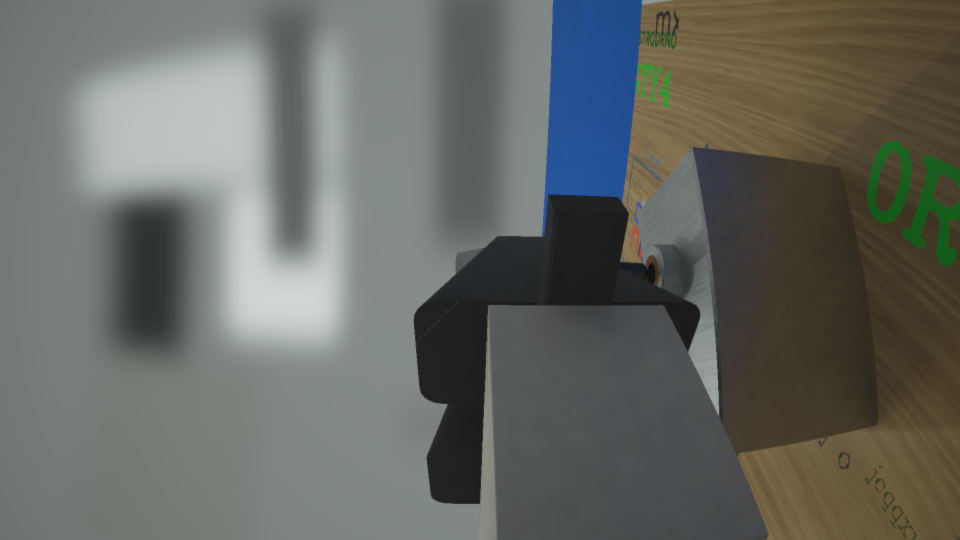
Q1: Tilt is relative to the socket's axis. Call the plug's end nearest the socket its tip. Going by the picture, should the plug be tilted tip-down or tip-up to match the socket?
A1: tip-up
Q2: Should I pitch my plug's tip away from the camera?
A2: Yes.
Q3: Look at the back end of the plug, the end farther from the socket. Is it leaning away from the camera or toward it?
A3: Away
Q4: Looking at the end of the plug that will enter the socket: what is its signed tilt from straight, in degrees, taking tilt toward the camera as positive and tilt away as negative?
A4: 6°
